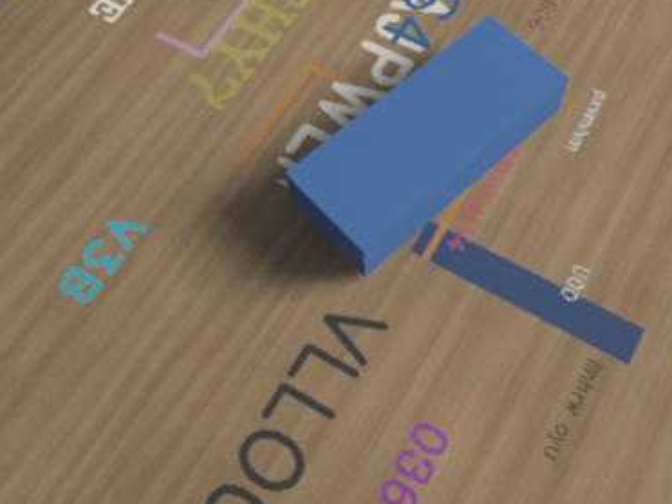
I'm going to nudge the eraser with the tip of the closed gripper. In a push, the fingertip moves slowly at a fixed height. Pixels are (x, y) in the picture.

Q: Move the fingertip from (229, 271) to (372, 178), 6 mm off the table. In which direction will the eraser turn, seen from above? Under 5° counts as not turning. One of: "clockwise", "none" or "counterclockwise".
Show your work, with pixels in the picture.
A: In the picture, it goes mostly right.
The center of mass is at (429, 139).
The push's line passes through the center of mass.
Pushing right, through the center of mass, slides it with almost no turn.
Answer: none
